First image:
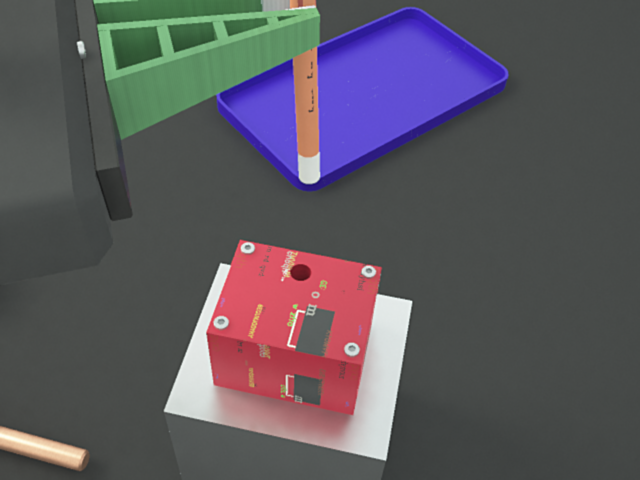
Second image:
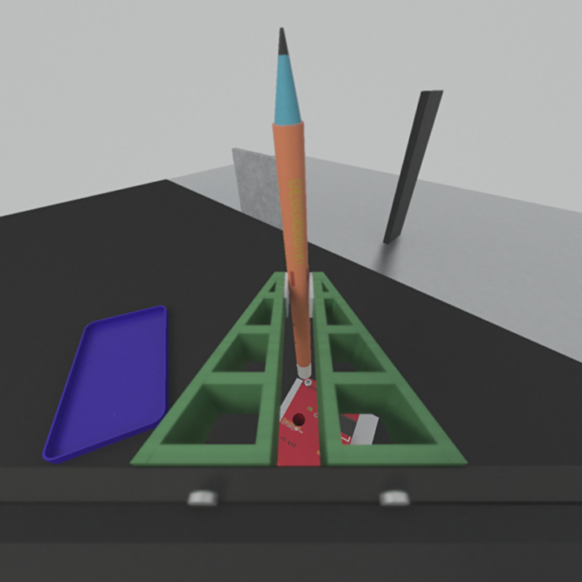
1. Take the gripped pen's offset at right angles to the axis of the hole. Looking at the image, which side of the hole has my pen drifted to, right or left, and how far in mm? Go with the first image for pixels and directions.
Right, 2.3 mm

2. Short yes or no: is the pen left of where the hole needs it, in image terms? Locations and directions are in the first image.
No

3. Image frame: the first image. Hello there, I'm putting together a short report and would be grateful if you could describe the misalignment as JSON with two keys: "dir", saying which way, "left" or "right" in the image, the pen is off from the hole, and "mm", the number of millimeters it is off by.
{"dir": "right", "mm": 2.3}

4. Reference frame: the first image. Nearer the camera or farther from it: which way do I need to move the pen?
Farther from it.

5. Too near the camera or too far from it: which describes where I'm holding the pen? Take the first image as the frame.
Too near the camera.

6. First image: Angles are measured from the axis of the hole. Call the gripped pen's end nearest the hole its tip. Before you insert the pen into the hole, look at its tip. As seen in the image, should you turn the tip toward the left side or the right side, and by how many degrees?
The left side, 3 degrees

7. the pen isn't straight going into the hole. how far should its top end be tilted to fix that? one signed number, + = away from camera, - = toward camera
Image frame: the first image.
-2°

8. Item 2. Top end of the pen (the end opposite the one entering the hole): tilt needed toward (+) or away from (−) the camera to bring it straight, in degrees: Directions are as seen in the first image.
2°
